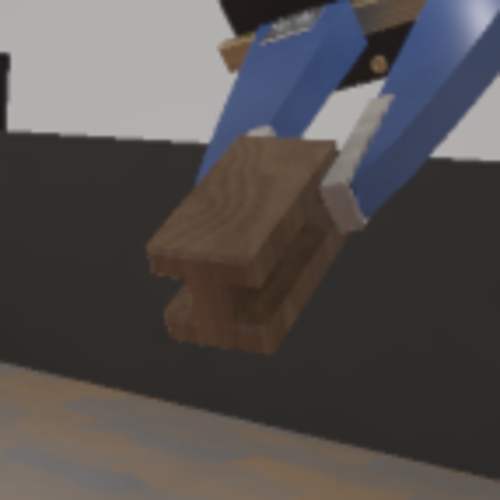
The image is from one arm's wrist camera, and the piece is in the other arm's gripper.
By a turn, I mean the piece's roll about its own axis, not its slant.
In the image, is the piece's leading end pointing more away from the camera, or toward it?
Toward

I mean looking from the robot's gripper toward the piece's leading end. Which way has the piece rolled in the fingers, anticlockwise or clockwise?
Anticlockwise
